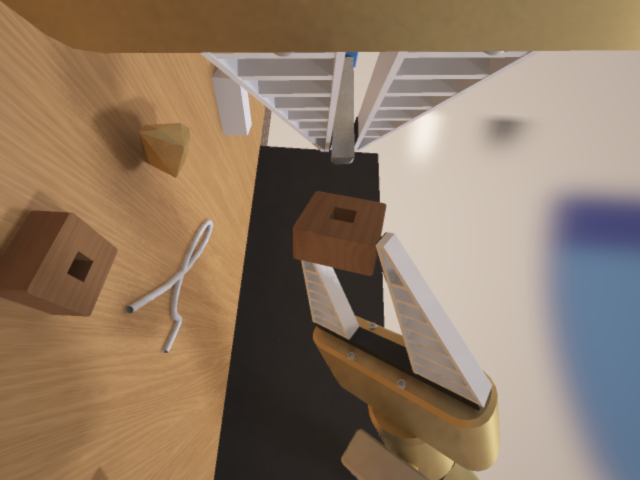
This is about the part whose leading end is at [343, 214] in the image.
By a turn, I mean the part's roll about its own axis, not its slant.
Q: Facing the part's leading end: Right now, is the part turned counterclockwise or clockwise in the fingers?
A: counterclockwise
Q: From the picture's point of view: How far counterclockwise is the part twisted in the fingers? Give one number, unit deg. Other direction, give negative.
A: 28
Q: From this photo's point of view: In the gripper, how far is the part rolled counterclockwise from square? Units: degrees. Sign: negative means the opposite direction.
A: 28
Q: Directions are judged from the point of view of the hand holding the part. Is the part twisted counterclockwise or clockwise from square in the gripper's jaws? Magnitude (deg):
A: 28 degrees clockwise
